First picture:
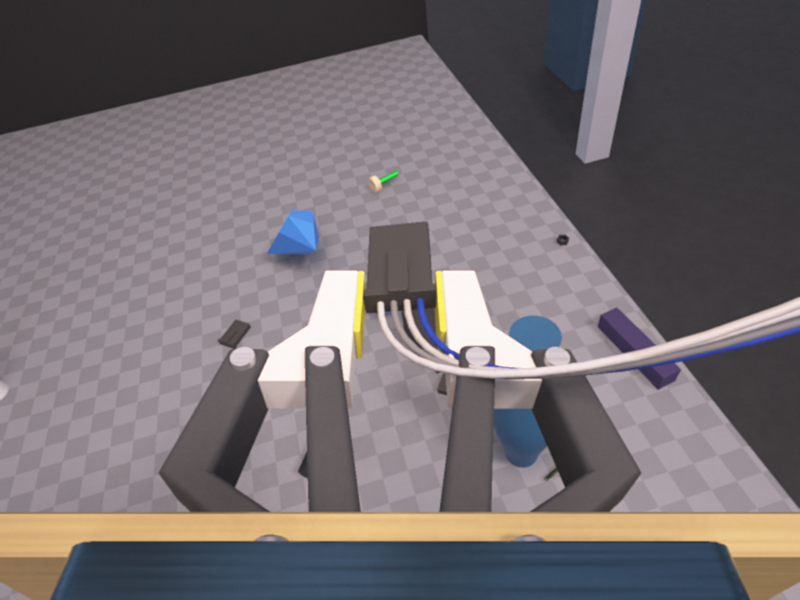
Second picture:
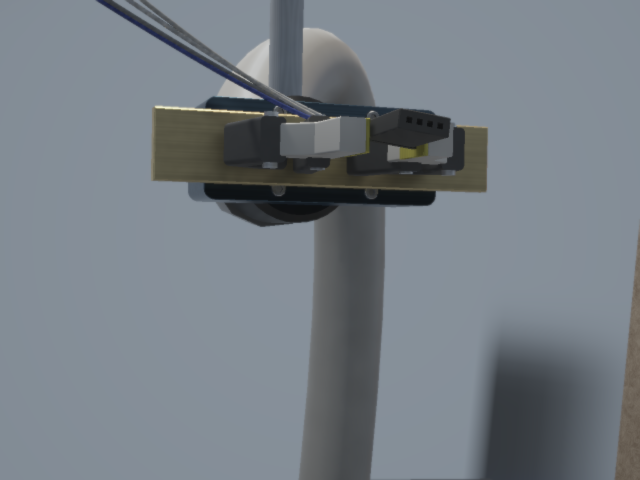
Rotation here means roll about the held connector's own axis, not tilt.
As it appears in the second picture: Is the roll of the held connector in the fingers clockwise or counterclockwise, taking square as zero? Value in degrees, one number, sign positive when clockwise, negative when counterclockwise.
7.0
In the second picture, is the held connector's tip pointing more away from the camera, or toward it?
Toward
